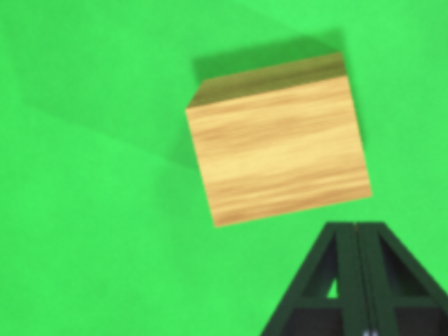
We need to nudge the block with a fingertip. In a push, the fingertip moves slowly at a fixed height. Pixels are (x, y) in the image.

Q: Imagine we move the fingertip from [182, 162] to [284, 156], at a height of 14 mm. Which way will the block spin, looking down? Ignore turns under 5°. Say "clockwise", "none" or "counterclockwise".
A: counterclockwise
